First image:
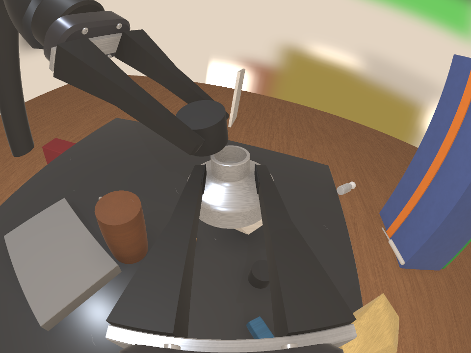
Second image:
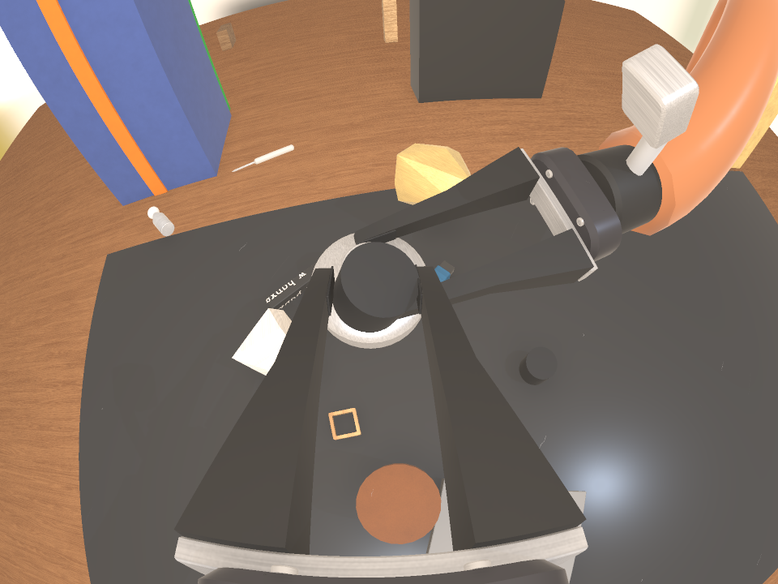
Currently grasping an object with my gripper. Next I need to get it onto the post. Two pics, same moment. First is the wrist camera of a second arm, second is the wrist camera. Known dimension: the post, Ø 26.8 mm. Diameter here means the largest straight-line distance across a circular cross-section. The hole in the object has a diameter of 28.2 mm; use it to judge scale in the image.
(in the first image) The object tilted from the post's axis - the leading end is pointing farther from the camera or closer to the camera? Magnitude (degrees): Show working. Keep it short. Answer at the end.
Leading end at (205, 140)
20 mm back along its center line: (200, 116)
If it were straight, that would be at (203, 112)
The difference has a component of 2.8 px closer to the camera
At about 0.55 px/mm, that's 2.8 / 0.55 = 5.1 mm
Its back end leans asin(5.1 / 20) = 15° that way, so its leading end points farther from the camera
=> 15° farther
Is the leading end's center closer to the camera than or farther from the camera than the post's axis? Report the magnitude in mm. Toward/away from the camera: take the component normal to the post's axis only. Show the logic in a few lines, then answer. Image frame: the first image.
The first image: leading end at (205, 140), post at (230, 154)
The second image: leading end at (367, 298), post at (368, 266)
Let g be the gap along the axis, d the offset away from the first image's camera, and s the offset to the right in the first image
s ≈ -16.5 mm
In the first image it looks 10.0 mm out along the axis: 0.86 g + 0.51 d + 0.03 s = 10.0
In the second image it looks -1.5 mm across the axis (right is positive): -0.93 d - 0.36 s = -1.5
Solving: g = 7.5 mm, d = 8.0 mm
=> 8.0 mm farther
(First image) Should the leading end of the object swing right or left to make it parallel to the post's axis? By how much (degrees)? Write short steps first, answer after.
Leading end at (205, 140)
20 mm back along its center line: (200, 116)
If it were straight, that would be at (203, 112)
The difference has a component of 2.8 px left
At about 1.58 px/mm, that's 2.8 / 1.58 = 1.8 mm
Its back end leans asin(1.8 / 20) = 5° that way, so its leading end points right
=> 5° left
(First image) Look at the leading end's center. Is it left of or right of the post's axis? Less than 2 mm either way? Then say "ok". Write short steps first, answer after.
Leading end at (205, 140), post at (230, 154)
Gap along the axis ≈ 7.5 mm
Pushed straight on, it lands at (206, 149)
Its miss has a component of 24.1 px left
Scale that way ≈ 1.46 px/mm
Offset = 24.1 / 1.46 = 16.5 mm
=> left
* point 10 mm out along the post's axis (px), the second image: (368, 257)
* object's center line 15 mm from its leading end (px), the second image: (376, 285)
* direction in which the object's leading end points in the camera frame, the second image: [-0.29, 0.35, 0.89]
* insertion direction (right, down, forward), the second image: [-0.03, 0.34, 0.94]
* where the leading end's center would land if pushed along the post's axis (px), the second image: (367, 303)
